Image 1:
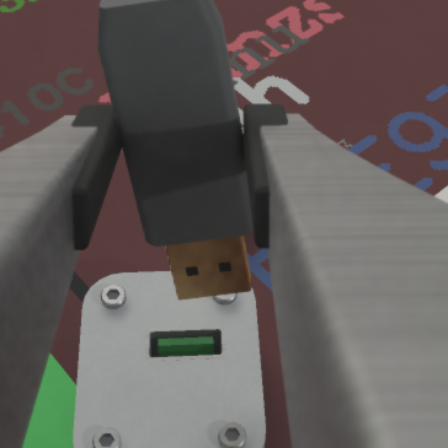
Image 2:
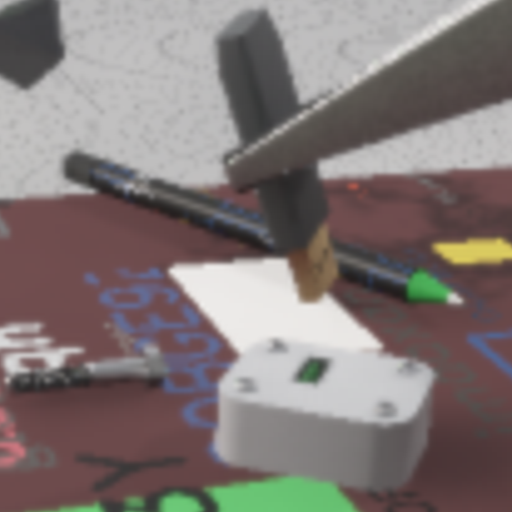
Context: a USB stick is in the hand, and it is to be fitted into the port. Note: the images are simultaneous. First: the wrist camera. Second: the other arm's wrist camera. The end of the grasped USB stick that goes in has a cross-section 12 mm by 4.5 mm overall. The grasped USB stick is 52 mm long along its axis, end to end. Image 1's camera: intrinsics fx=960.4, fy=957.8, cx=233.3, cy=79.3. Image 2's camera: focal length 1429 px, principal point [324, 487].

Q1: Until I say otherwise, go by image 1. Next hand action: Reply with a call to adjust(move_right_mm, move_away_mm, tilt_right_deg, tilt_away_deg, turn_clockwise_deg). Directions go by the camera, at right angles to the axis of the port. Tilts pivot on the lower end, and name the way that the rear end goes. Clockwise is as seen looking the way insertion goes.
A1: adjust(-5.1, -0.9, 9, -17, -2)
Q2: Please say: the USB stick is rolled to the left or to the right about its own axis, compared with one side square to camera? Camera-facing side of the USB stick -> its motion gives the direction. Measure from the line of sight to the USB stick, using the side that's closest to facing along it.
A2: left
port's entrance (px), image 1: [185, 343]
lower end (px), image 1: [214, 287]
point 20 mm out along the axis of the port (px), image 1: [182, 276]
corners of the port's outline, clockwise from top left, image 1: [149, 332], [221, 329], [222, 354], [149, 357]
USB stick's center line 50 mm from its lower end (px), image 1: [154, 8]
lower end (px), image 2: [319, 288]
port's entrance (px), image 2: [312, 370]
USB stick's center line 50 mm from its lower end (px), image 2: [244, 35]
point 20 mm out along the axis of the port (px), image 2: [318, 273]
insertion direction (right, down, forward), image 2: [-0.06, 0.87, 0.48]
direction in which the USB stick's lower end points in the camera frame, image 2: [0.26, 0.81, 0.53]
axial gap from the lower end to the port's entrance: 15 mm
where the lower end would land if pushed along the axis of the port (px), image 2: [315, 359]
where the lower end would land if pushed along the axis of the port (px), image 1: [215, 337]
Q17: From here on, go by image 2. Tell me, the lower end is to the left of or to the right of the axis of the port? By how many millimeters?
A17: 0 mm
